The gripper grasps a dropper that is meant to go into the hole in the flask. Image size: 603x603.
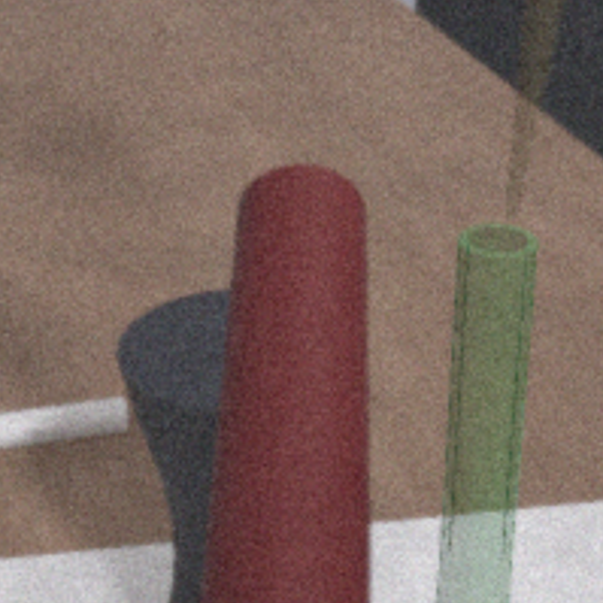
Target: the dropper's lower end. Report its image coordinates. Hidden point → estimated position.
(510, 217)
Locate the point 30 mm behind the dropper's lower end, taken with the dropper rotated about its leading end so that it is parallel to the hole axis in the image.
(525, 9)
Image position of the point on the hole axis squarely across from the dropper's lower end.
(499, 211)
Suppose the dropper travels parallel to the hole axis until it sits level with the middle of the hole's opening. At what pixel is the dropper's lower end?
(508, 245)
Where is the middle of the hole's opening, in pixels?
(497, 240)
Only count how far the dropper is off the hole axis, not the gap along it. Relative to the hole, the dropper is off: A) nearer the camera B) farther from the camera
A
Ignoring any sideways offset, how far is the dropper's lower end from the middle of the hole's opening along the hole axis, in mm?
4.4 mm
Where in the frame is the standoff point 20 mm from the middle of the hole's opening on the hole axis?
(507, 107)
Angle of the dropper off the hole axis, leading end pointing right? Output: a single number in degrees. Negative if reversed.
-4
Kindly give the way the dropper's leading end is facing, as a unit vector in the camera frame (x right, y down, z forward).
[-0.10, 0.90, 0.43]
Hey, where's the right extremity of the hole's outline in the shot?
(528, 242)
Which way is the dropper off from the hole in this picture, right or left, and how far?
Right, 1.5 mm
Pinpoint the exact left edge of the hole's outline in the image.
(468, 237)
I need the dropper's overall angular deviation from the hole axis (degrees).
5°
